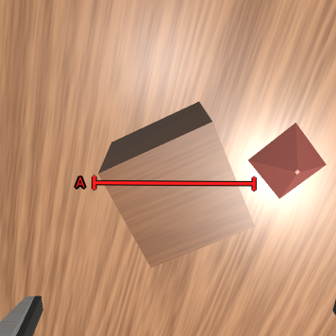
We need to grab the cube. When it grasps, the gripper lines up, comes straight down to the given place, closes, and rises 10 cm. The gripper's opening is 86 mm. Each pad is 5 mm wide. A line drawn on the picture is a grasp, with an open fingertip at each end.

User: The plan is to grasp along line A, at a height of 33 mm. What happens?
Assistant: It's held firmly, and lifts cleanly.
